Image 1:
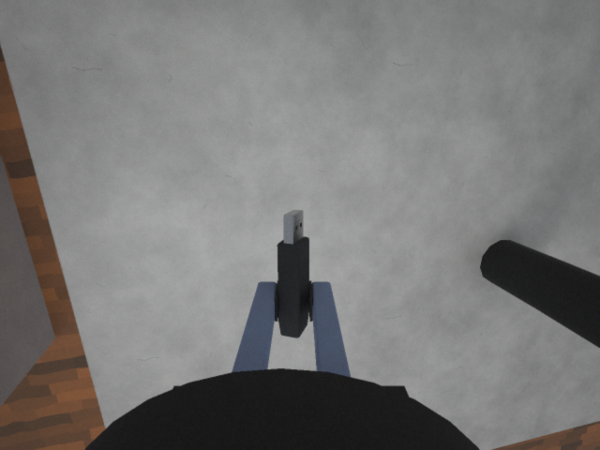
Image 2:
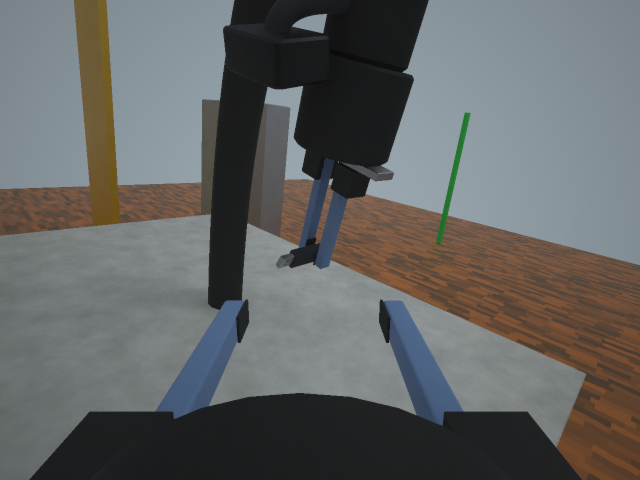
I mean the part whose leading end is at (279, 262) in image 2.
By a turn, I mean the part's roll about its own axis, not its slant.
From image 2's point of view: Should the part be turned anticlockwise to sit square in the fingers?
yes

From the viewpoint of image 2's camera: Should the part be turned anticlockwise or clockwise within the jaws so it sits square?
anticlockwise

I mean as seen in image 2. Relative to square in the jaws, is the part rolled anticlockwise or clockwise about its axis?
clockwise

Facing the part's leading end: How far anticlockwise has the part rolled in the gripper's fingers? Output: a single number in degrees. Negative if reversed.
-20
